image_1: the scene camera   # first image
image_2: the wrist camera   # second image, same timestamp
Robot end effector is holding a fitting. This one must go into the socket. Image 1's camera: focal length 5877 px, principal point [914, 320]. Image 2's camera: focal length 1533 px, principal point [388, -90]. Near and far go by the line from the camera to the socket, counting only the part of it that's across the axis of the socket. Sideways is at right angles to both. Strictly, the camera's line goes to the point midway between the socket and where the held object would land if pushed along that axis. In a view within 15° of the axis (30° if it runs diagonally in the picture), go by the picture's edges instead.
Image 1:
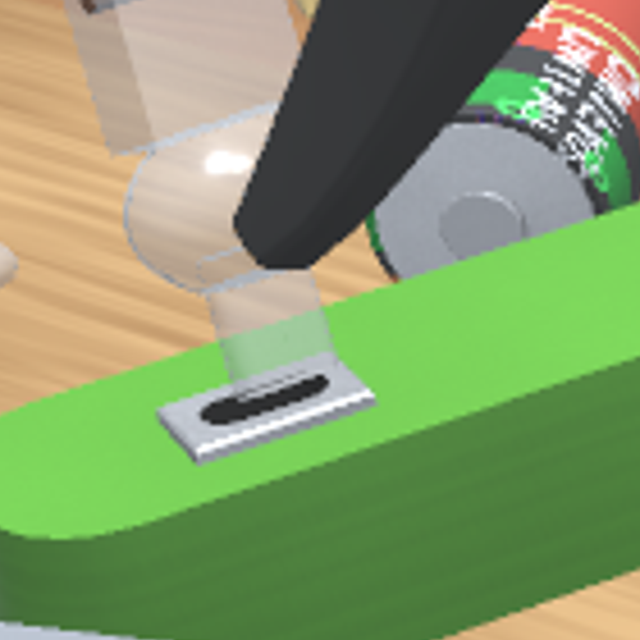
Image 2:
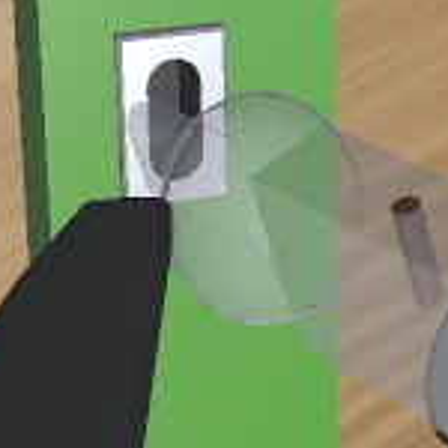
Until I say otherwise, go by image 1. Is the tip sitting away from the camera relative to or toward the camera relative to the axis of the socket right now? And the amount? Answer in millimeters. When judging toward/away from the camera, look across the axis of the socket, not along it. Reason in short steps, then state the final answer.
Image 1: tip at [288, 382], socket at [264, 398]
Image 2: tip at [153, 148], socket at [175, 120]
Let g be the gap along the axis, d the offset away from image 1's camera, and s the offset to the right in image 1
s ≈ 2.4 mm
In image 1 it looks 1.0 mm out along the axis: 0.89 g + 0.46 d = 1.0
In image 2 it looks -3.2 mm across the axis (right is positive): 0.72 d - 0.7 s = -3.2
Solving: g = 2.2 mm, d = -2.1 mm
Final answer: 2.1 mm toward
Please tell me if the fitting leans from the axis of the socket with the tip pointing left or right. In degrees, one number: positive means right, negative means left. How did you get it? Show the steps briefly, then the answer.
Tip at [288, 382]
30 mm back along its center line: [196, 74]
If it were straight, that would be at [233, 94]
The difference has a component of 32.5 px left
At about 10.97 px/mm, that's 32.5 / 10.97 = 3.0 mm
Its tail end leans asin(3.0 / 30) = 6° that way, so its tip points right
Final answer: +6
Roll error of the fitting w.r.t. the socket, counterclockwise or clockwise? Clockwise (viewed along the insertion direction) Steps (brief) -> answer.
Across its tip, its midline runs from [242, 400] to [332, 366]
Matched to the socket, that would run from [235, 400] to [339, 365]
So it's rolled about 17° counterclockwise
Final answer: counterclockwise
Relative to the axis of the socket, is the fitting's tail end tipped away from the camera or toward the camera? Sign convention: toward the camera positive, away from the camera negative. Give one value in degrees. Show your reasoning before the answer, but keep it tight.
If it were straight, the fitting would be seen about 63° from end-on
It's seen about 83° from end-on
Its tail end leans 83 - 63 = 20° away from the camera, so its tip points toward the camera
Final answer: -20
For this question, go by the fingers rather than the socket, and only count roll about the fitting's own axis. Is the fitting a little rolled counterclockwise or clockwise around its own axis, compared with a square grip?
counterclockwise
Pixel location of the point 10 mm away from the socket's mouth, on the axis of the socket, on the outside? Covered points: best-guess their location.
[246, 304]
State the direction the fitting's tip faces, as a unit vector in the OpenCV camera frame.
[0.27, 0.95, 0.14]
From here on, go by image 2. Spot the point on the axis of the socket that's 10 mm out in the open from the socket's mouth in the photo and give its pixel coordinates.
[199, 157]
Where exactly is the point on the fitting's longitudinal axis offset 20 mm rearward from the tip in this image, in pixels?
[279, 216]
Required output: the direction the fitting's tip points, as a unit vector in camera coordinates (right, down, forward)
[-0.66, -0.18, 0.73]
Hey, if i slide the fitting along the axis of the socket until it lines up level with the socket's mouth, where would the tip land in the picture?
[148, 140]
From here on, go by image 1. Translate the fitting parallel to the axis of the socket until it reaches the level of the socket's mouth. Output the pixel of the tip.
[292, 404]
